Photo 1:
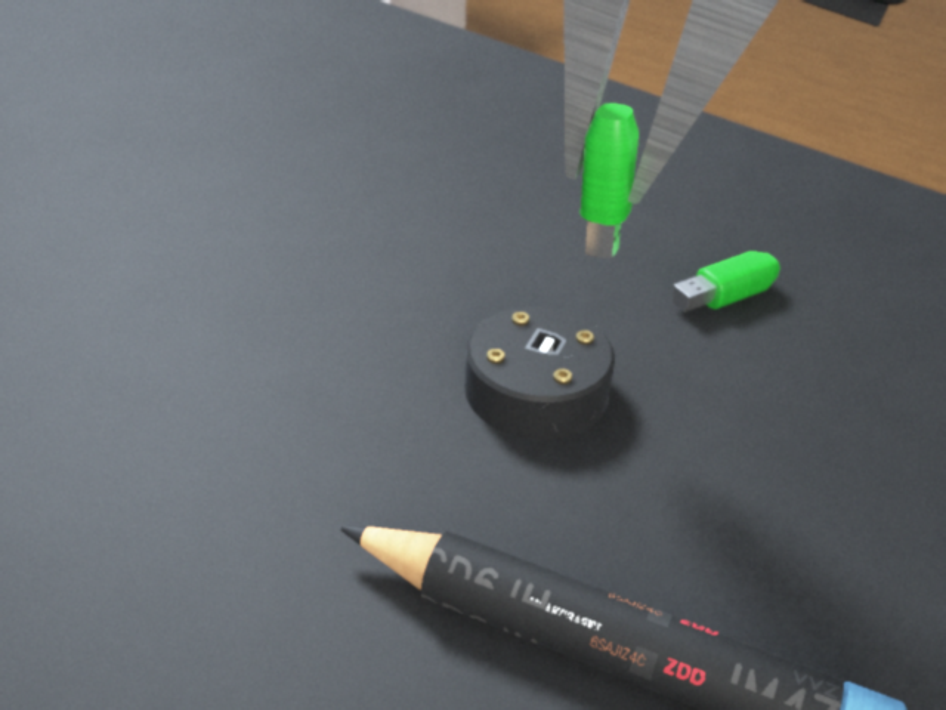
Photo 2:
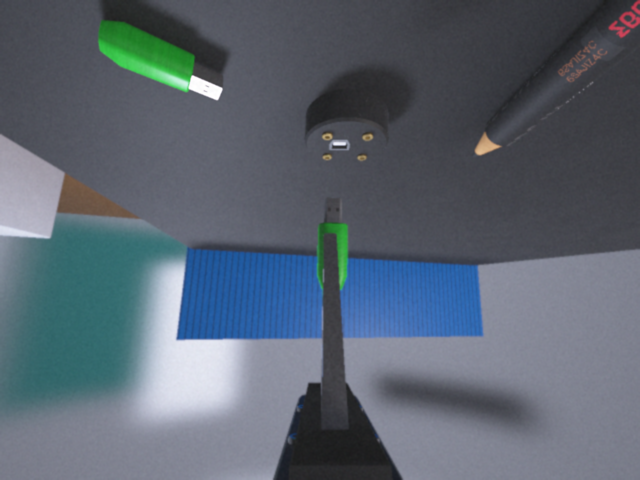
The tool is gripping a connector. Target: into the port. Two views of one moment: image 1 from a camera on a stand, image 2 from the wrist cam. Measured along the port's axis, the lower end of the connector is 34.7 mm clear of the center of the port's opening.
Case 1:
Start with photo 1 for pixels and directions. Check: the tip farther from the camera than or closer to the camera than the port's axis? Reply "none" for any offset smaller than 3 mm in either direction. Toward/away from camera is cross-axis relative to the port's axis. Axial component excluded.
none
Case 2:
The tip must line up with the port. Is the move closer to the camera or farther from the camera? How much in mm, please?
0 mm
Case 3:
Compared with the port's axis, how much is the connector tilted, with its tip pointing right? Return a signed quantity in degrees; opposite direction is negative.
3
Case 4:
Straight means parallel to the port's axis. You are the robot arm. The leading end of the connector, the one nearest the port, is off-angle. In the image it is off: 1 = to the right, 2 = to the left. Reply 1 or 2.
1
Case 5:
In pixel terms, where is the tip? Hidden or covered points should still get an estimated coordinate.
[602, 250]
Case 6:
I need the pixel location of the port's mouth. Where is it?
[546, 342]
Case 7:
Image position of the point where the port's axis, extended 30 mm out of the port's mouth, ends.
[555, 259]
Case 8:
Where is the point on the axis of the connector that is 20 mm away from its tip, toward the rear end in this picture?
[607, 186]
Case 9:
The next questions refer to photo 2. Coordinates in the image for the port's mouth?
[339, 145]
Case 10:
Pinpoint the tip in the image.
[333, 199]
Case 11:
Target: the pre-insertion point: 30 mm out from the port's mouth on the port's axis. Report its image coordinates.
[338, 198]
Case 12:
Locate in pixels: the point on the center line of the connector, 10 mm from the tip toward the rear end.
[332, 220]
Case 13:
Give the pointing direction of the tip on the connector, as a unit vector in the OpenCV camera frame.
[0.03, -0.99, 0.13]
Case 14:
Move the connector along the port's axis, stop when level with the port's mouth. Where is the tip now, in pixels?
[334, 131]
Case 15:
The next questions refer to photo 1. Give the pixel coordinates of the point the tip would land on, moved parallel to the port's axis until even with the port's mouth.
[588, 348]
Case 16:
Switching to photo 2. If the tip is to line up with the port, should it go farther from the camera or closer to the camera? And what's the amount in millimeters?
12 mm farther
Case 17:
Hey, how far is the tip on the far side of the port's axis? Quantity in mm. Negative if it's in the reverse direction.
-12
